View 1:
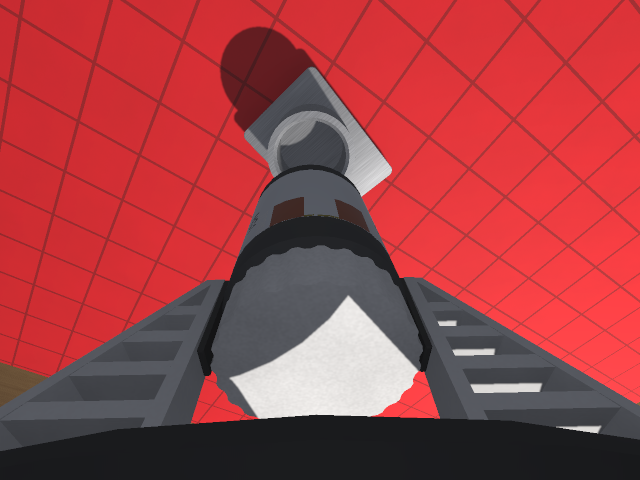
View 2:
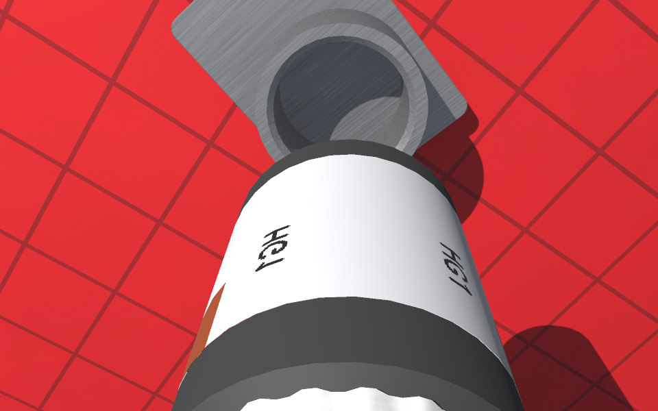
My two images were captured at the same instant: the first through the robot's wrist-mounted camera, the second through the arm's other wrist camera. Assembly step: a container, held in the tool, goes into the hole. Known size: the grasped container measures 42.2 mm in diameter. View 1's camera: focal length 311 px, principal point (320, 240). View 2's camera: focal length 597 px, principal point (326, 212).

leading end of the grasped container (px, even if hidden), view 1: (310, 216)
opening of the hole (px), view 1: (311, 157)
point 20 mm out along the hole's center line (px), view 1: (311, 167)
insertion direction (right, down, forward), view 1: [-0.02, -0.50, 0.87]
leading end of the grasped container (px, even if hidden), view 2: (347, 238)
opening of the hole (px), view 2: (341, 112)
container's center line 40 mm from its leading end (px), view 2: (347, 389)
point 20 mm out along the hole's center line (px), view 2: (342, 132)
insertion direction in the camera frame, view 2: [0.01, -0.44, 0.90]
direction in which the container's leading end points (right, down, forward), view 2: [0.03, -0.47, 0.88]
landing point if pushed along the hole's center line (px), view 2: (341, 112)
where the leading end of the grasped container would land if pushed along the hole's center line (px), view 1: (311, 158)
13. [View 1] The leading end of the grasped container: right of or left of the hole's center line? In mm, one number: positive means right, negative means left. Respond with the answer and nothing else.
-0.1
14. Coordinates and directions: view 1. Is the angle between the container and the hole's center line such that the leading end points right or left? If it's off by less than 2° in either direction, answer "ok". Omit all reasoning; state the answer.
ok
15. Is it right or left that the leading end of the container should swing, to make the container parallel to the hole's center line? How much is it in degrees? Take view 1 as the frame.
right, 1°
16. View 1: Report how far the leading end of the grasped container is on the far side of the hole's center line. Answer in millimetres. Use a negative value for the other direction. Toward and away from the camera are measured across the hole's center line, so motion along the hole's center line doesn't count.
0.1
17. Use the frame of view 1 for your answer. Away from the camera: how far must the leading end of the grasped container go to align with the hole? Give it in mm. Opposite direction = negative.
-0.1
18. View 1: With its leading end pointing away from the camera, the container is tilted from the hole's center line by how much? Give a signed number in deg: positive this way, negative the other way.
2
